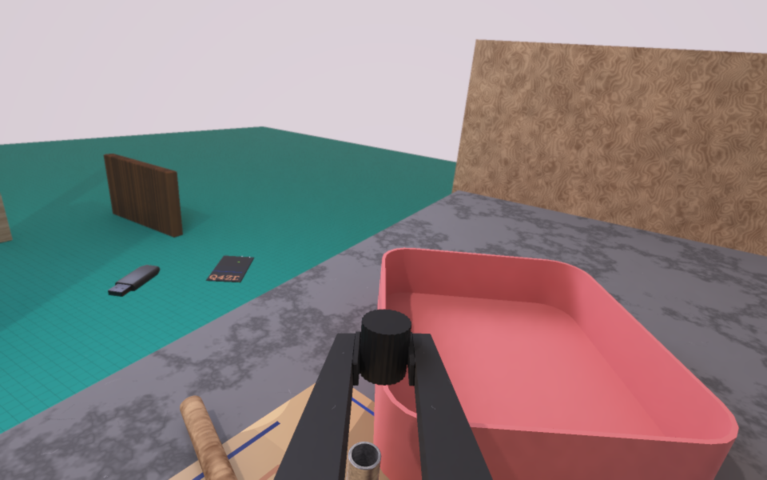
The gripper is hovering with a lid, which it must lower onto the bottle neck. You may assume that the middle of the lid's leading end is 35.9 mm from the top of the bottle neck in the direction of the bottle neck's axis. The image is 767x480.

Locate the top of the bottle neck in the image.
(364, 454)

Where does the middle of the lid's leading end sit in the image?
(382, 369)

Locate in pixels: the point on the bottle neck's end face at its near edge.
(363, 469)

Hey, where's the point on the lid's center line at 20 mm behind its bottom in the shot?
(386, 321)

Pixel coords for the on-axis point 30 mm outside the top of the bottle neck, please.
(371, 393)

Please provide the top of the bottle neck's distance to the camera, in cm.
17.9 cm

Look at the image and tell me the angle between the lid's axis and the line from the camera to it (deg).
54°

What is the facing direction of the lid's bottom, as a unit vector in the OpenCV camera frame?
[-0.08, 0.94, 0.32]

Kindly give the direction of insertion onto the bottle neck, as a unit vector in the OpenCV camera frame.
[-0.09, 0.93, 0.37]

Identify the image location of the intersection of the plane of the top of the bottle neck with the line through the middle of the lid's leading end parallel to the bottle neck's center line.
(374, 442)

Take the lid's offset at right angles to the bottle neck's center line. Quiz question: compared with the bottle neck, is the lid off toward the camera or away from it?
Away from it

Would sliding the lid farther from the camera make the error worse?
Yes

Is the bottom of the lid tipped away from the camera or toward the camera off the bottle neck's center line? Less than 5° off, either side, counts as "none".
none

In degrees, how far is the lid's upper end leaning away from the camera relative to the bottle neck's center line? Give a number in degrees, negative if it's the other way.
+3

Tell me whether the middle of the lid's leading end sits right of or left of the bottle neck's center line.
right

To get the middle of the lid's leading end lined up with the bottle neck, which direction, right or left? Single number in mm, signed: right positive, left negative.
-3.1
